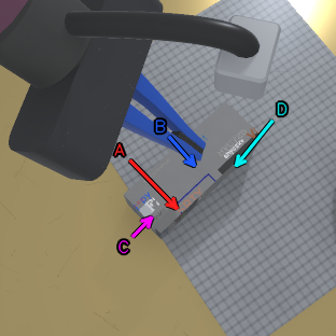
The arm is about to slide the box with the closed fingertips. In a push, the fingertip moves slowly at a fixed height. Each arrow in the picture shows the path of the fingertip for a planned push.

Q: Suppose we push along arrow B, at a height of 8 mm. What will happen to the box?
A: It slides, and turns clockwise by about 10° (seen from above).
